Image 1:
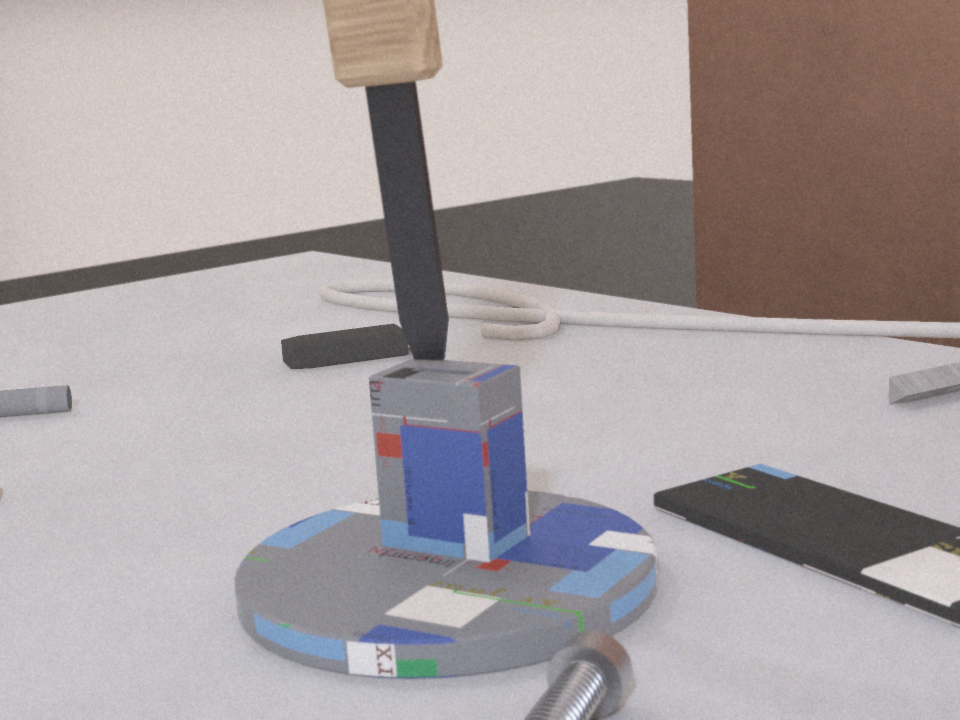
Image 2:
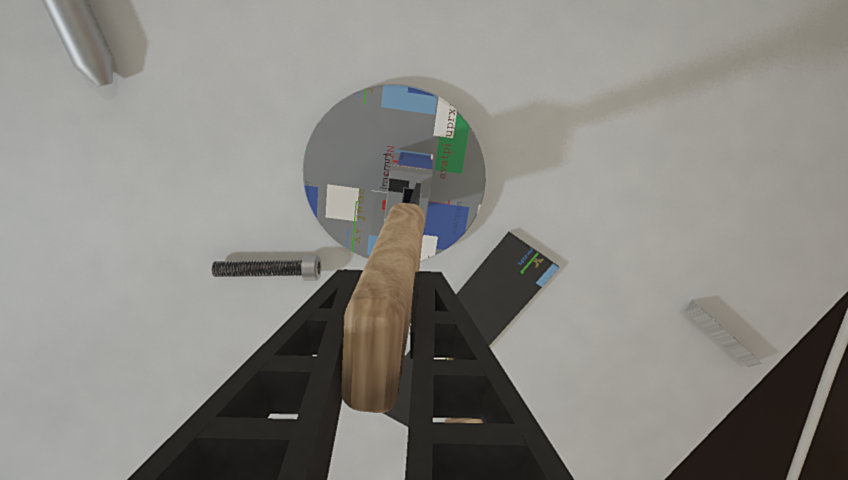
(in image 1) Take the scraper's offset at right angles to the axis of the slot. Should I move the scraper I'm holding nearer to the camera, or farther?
I should move it nearer.
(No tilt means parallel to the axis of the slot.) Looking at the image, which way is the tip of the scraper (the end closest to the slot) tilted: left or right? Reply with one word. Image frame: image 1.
right
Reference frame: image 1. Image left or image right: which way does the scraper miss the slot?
Image left
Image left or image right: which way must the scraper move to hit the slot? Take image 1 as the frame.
Image right
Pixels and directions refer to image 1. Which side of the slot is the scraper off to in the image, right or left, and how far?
Left, 3 mm
